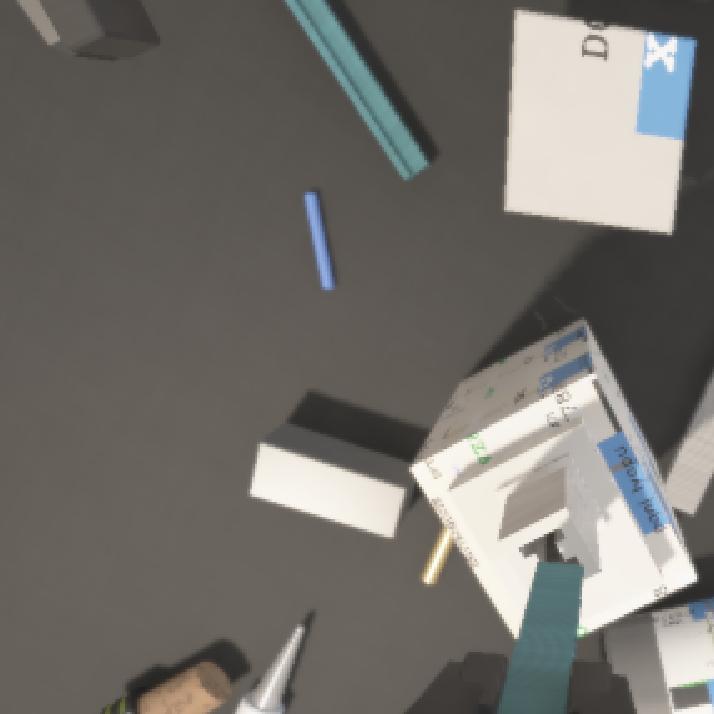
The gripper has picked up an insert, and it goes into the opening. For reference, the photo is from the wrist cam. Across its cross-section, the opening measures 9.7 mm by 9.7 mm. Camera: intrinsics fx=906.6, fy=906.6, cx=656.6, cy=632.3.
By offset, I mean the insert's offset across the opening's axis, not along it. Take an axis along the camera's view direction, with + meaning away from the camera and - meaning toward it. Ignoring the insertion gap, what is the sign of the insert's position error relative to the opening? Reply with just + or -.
+
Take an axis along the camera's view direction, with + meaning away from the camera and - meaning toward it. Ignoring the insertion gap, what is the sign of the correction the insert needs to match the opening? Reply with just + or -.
-
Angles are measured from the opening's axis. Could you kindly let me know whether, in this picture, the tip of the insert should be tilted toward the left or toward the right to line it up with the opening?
The tip should be tilted toward the left.
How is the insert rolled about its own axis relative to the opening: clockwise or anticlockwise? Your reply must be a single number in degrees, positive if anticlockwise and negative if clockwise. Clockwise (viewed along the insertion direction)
-32
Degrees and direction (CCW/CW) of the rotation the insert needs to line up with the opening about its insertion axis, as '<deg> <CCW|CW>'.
32 CCW
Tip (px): [559, 585]
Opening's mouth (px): [550, 557]
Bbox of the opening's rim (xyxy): [520, 529, 579, 584]
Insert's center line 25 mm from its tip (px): [550, 636]
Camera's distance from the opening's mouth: 19.1 cm
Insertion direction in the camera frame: [-0.09, -0.42, 0.90]
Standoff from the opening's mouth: 7.2 mm
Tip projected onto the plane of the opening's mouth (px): [559, 572]
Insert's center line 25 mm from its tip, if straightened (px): [558, 637]
